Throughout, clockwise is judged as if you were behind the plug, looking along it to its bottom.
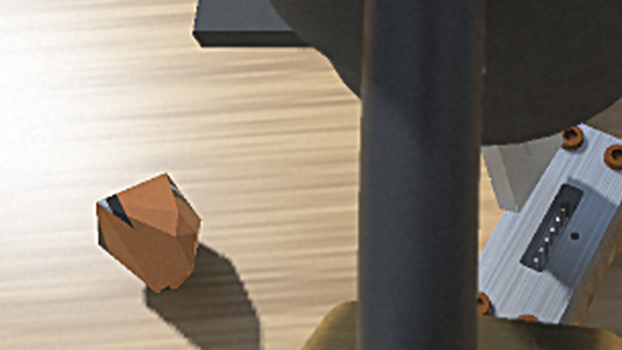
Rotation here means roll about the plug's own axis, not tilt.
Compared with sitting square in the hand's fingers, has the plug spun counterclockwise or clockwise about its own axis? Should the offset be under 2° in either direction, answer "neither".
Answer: Clockwise
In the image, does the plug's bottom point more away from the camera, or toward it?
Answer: Away
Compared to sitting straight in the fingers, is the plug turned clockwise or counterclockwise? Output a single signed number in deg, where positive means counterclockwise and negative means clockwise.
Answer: -23
